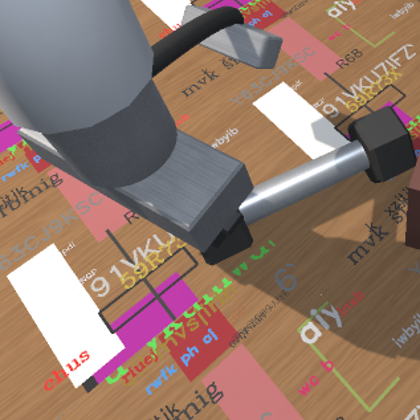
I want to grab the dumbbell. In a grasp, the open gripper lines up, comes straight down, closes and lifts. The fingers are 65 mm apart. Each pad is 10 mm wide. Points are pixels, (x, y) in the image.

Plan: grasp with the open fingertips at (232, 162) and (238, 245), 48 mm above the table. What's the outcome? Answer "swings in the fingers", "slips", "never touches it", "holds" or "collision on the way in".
slips
